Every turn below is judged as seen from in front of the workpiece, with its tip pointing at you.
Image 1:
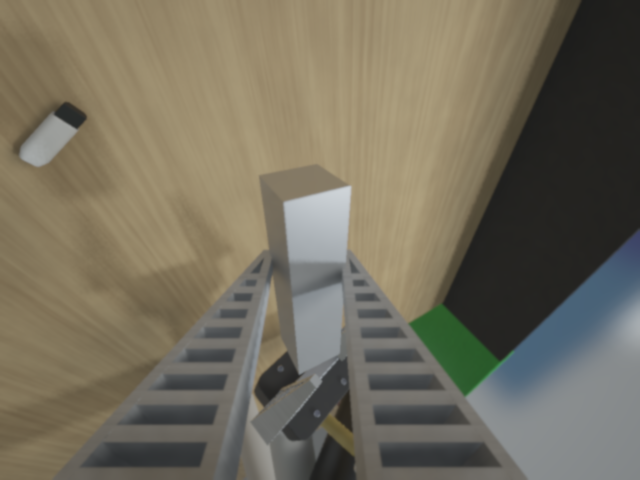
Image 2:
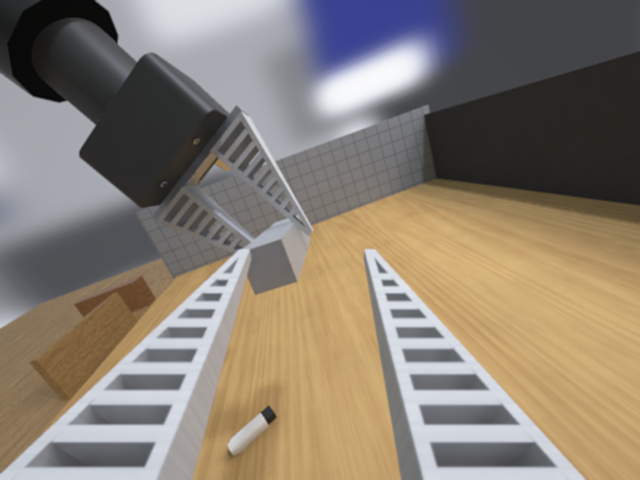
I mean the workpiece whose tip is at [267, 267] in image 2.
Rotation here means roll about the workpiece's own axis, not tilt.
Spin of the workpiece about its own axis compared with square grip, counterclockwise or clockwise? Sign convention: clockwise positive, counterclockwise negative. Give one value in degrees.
28.4
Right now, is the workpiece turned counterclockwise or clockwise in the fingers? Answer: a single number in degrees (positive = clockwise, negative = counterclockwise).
28.4
